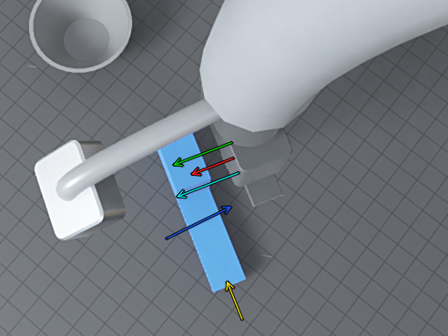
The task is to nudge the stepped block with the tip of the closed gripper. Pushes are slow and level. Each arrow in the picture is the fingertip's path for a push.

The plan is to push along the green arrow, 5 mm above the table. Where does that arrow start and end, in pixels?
From [231, 142] to [174, 164]

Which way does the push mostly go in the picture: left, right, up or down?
left

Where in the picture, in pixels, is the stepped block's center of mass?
[189, 182]

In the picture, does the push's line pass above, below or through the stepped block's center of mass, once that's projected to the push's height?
Above it

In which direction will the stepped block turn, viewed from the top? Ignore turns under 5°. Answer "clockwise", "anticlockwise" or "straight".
anticlockwise
